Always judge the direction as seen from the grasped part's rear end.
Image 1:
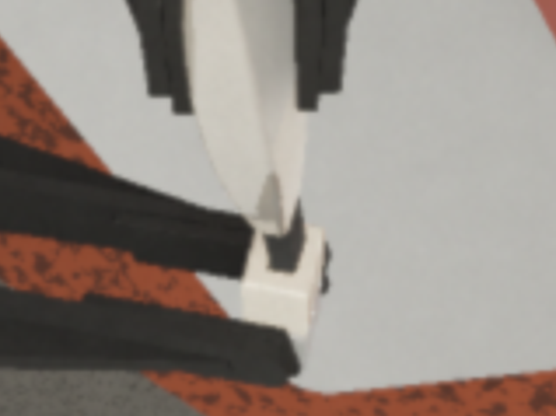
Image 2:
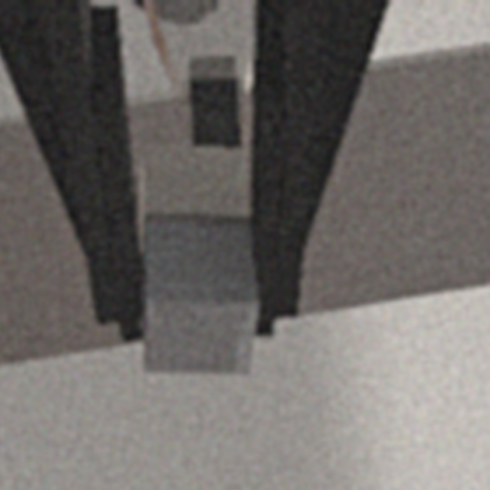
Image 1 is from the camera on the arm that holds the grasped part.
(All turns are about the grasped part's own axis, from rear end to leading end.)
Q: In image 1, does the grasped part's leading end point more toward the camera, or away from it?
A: Away
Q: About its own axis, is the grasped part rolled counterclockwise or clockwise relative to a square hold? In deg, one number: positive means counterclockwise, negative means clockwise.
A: -17
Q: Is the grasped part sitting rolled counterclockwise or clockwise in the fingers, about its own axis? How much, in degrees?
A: 17° clockwise
